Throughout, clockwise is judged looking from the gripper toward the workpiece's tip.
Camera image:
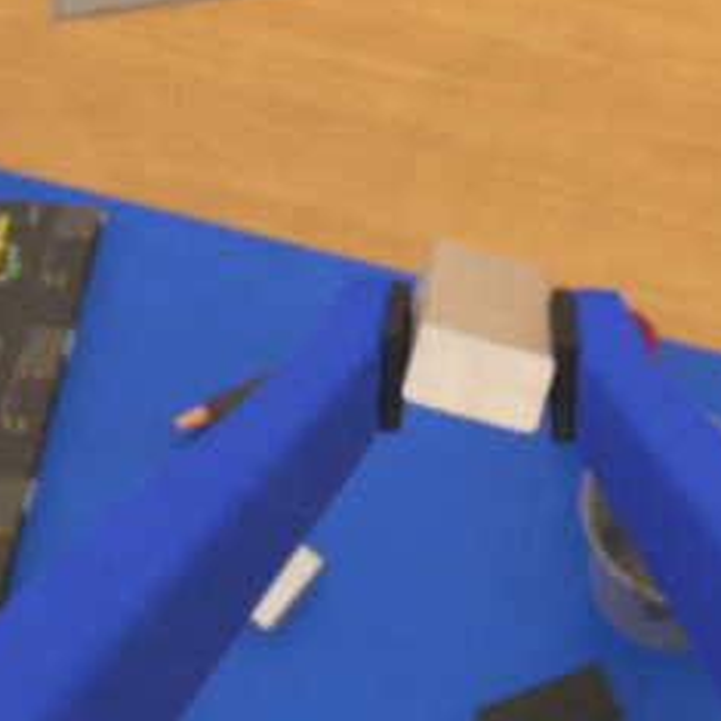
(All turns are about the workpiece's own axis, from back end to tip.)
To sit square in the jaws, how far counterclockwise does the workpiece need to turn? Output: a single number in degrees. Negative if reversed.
13
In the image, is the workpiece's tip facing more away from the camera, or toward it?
Away
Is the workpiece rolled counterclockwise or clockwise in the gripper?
Clockwise
